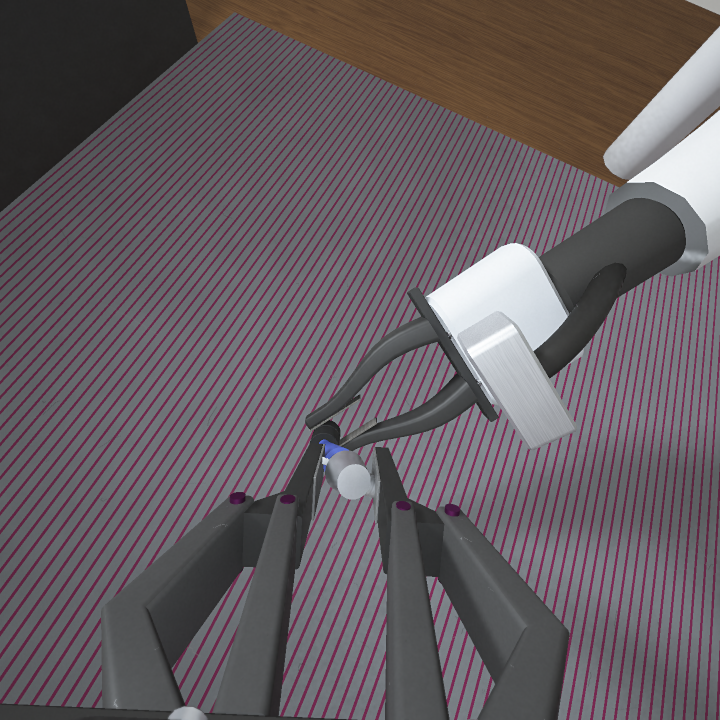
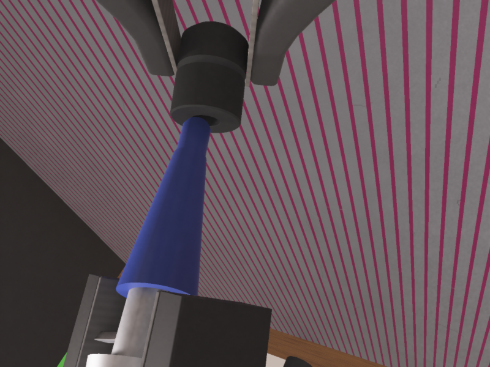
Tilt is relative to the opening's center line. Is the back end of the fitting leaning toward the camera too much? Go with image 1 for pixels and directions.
Yes

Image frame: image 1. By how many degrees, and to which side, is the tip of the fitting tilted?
12° to the left

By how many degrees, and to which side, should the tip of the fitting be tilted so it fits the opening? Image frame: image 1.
12° to the right

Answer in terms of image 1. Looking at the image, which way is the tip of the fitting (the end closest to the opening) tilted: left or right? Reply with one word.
left

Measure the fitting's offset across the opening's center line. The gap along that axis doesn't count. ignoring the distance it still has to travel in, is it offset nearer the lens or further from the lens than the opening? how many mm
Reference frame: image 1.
nearer the lens, 2.2 mm

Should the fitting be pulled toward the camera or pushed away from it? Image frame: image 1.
pushed

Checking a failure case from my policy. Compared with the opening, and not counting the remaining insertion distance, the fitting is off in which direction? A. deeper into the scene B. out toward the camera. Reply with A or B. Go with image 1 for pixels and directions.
B
